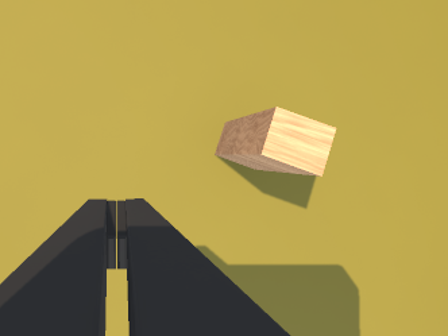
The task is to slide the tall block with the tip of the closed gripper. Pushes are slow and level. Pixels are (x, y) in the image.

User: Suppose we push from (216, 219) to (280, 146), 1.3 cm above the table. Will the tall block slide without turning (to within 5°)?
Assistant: No.
